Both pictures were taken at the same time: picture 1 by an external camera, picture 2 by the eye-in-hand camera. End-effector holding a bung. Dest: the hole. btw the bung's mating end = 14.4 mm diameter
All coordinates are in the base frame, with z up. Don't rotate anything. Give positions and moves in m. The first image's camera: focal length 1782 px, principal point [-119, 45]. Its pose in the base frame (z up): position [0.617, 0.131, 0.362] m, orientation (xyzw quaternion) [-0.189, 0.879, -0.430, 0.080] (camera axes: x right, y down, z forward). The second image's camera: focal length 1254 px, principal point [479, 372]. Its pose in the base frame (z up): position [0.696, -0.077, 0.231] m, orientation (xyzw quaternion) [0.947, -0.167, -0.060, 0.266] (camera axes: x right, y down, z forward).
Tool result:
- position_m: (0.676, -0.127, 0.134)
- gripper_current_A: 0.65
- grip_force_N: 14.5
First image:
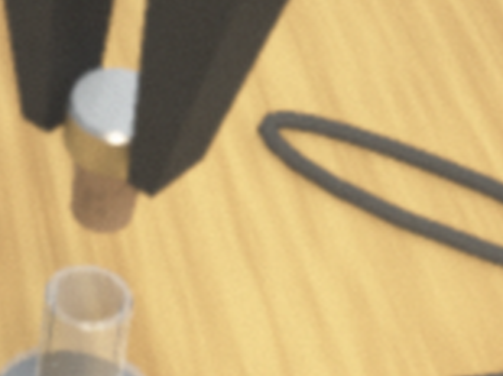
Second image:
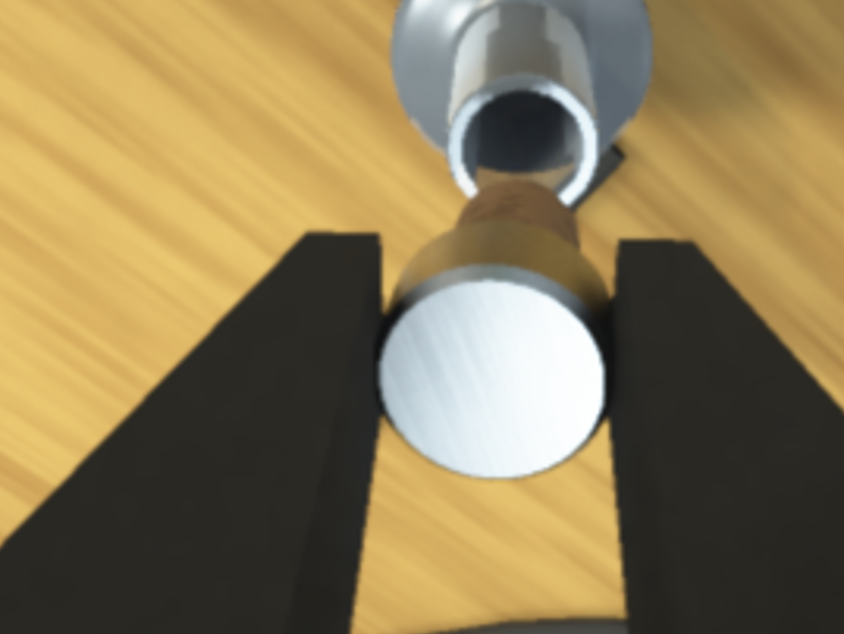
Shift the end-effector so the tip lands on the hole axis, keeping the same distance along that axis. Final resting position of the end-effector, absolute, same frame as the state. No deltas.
(0.676, -0.128, 0.134)
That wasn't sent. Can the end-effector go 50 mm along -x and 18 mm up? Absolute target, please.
(0.626, -0.127, 0.152)
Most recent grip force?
14.5 N
